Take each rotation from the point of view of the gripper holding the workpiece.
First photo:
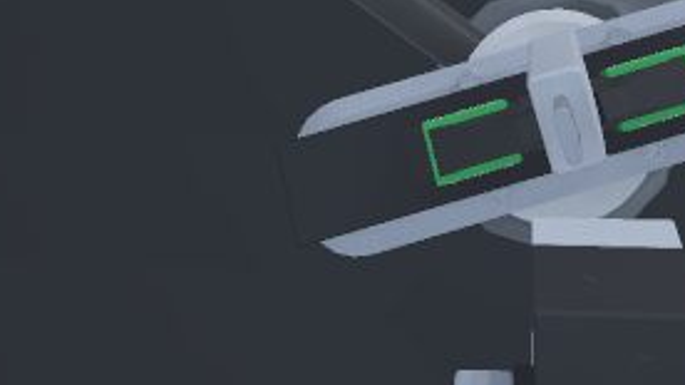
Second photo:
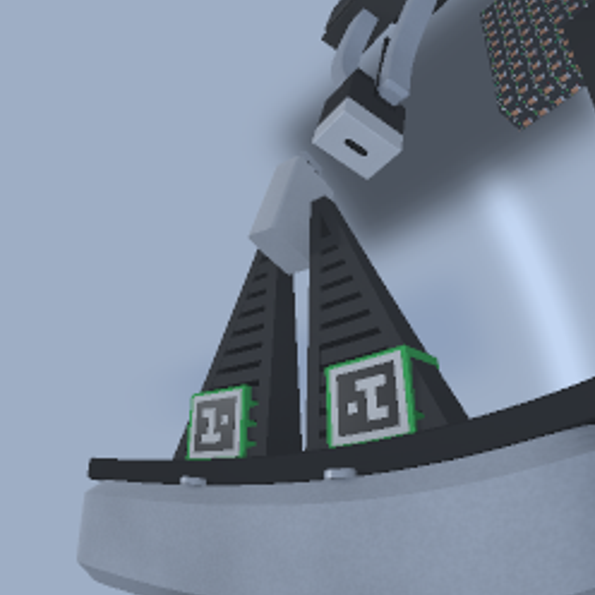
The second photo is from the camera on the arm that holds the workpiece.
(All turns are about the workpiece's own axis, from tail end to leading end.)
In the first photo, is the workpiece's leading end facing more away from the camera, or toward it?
Toward

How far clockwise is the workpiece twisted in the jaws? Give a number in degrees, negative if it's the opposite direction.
0.6
